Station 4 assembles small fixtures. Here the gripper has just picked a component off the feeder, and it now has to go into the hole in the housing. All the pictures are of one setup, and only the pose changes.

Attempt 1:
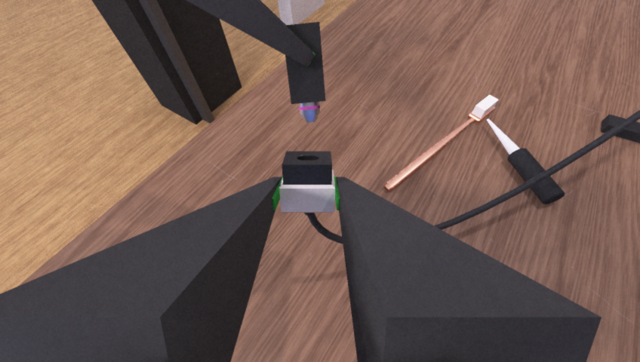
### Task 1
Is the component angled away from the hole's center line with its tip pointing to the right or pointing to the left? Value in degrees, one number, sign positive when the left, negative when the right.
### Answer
-5
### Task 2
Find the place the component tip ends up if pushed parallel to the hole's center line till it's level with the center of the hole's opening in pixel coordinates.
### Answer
x=311, y=157

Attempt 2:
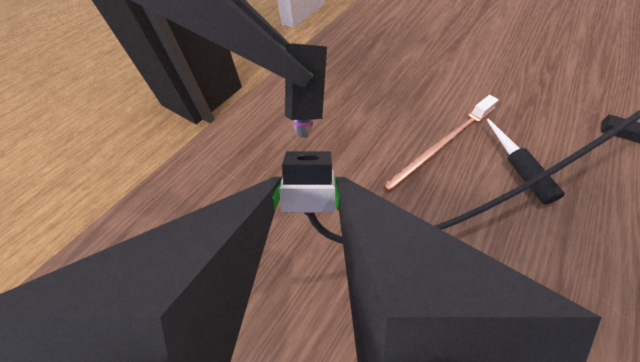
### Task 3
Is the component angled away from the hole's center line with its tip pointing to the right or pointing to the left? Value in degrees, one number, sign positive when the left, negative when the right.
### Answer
4
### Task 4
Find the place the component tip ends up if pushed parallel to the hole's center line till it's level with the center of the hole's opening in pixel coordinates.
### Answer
x=303, y=157

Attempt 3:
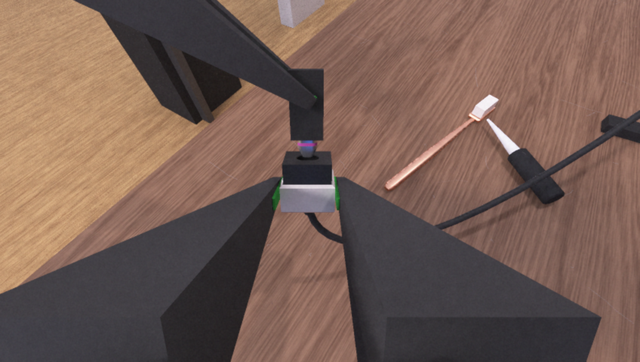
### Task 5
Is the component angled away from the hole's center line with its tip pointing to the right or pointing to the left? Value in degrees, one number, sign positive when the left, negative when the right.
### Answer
0
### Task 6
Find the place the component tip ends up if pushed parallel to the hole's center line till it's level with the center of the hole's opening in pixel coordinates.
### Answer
x=307, y=157

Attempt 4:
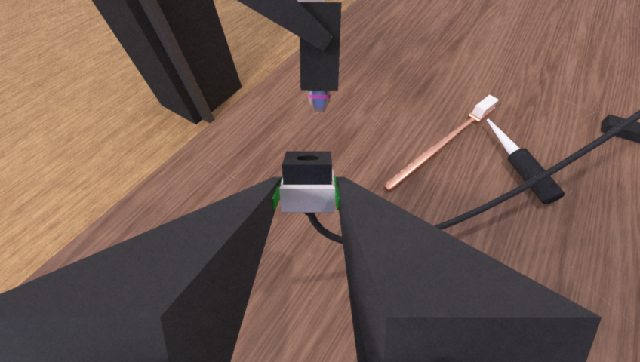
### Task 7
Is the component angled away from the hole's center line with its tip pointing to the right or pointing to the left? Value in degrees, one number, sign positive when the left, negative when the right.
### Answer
1
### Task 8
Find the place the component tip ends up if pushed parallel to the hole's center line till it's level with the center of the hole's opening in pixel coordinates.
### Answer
x=319, y=162

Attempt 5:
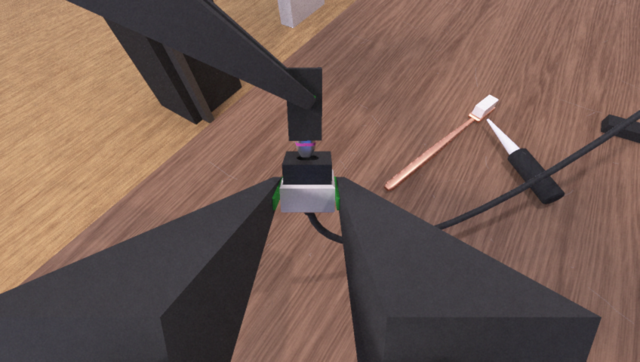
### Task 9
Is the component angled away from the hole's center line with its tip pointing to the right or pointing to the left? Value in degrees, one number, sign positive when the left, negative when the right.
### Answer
0
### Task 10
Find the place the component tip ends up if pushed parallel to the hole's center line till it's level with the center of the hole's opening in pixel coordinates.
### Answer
x=306, y=158

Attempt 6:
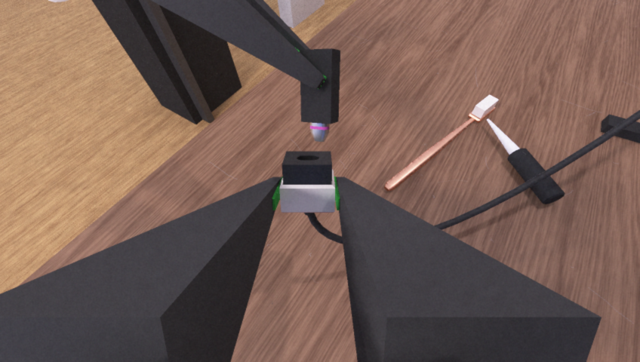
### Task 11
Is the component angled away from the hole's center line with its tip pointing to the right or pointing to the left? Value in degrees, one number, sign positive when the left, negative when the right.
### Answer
0
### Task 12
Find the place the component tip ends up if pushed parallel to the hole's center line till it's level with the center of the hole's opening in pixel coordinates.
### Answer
x=319, y=157

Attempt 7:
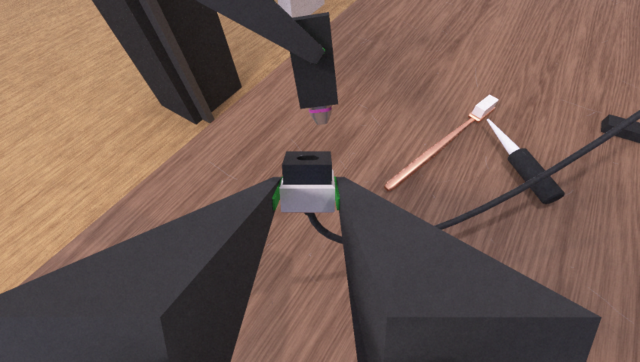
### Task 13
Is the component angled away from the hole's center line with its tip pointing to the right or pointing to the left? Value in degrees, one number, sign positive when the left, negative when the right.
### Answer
-8
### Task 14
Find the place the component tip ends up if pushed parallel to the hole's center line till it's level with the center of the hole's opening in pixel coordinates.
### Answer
x=322, y=166

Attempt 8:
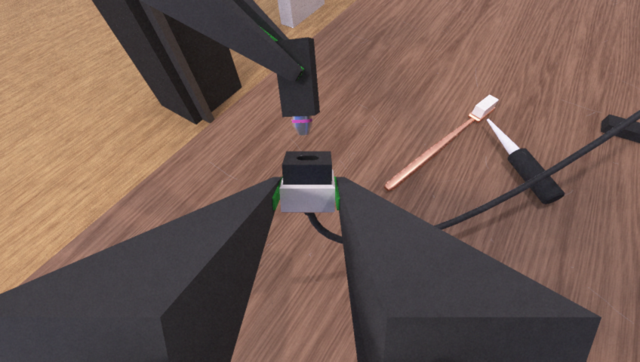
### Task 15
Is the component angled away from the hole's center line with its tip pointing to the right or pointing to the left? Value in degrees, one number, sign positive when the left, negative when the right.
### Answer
-5
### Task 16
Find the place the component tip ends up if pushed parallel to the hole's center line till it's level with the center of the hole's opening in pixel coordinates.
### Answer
x=304, y=159
